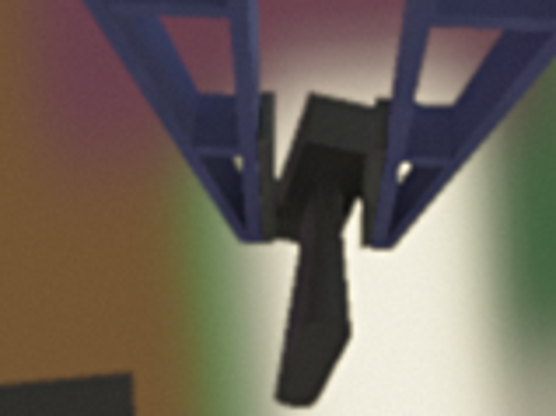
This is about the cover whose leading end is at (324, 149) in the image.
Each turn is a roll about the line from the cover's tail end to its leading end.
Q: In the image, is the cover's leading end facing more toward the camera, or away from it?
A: away
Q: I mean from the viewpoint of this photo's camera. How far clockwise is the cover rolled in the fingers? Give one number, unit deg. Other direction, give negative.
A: +13.0
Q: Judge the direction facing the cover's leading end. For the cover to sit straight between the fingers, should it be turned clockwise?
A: yes
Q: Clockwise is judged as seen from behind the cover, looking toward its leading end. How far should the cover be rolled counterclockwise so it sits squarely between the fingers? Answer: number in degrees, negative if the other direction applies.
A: +13.0
